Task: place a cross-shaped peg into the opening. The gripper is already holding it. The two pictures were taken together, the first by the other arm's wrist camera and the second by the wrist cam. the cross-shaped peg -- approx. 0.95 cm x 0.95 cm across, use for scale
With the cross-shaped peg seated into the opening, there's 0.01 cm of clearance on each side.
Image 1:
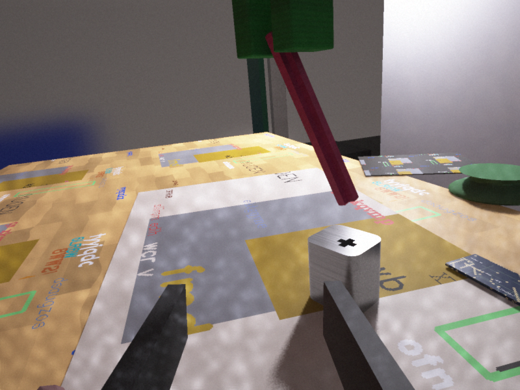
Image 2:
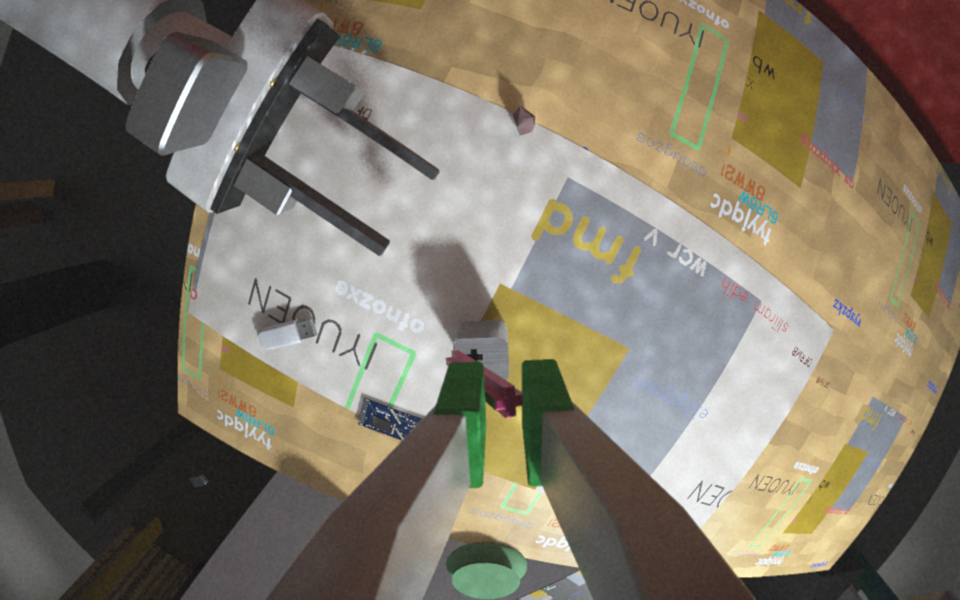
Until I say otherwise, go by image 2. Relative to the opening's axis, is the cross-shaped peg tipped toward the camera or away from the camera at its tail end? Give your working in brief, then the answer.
Tip at [455, 359]
50 mm back along its center line: [484, 383]
If it were straight, that would be at [440, 411]
The difference has a component of 32.4 px toward the camera
At about 2.48 px/mm, that's 32.4 / 2.48 = 13.1 mm
Its tail end leans asin(13.1 / 50) = 15° that way, so its tip points away from the camera
Answer: Toward
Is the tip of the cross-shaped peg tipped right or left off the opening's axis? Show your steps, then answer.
Tip at [455, 359]
50 mm back along its center line: [484, 383]
If it were straight, that would be at [440, 411]
The difference has a component of 37.1 px right
At about 2.83 px/mm, that's 37.1 / 2.83 = 13.1 mm
Its tail end leans asin(13.1 / 50) = 15° that way, so its tip points left
Answer: Left
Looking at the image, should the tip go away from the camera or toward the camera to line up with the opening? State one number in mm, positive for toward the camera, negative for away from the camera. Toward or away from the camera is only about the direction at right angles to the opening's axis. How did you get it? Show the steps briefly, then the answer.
Image 2: tip at [455, 359], opening at [474, 357]
Image 1: tip at [348, 201], opening at [347, 242]
Let g be the gap along the axis, d the offset away from image 2's camera, and s the offset to the right in image 2
s ≈ -9.0 mm
In image 2 it looks 2.7 mm out along the axis: 0.37 g + 0.93 d + 0.05 s = 2.7
In image 1 it looks 18.0 mm out along the axis: 0.9 g + 0.29 d + 0.34 s = 18.0
Solving: g = 25.6 mm, d = -6.8 mm
Answer: -6.8
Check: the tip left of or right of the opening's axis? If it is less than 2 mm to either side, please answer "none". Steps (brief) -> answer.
Tip at [455, 359], opening at [474, 357]
Gap along the axis ≈ 25.6 mm
Pushed straight in, it lands at [460, 342]
Its miss has a component of 16.6 px left
Scale that way ≈ 1.85 px/mm
Offset = 16.6 / 1.85 = 9.0 mm
Answer: Left
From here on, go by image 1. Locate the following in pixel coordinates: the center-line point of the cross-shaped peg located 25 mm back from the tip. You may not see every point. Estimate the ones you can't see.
[325, 148]
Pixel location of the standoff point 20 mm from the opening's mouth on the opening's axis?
[346, 204]
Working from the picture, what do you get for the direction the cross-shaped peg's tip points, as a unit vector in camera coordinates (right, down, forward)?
[0.43, 0.89, 0.17]
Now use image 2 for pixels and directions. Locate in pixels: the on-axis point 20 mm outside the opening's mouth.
[471, 371]
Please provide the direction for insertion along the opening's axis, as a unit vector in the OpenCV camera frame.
[0.04, -0.22, 0.97]
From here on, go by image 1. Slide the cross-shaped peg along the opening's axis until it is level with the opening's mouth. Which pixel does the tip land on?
[348, 253]
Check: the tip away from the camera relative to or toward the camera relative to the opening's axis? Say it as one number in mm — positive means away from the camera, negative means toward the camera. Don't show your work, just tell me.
-11.2
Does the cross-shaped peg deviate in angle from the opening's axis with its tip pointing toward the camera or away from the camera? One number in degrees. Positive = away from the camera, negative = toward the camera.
-2
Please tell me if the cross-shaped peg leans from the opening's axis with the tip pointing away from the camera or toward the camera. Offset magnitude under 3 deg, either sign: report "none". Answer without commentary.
none
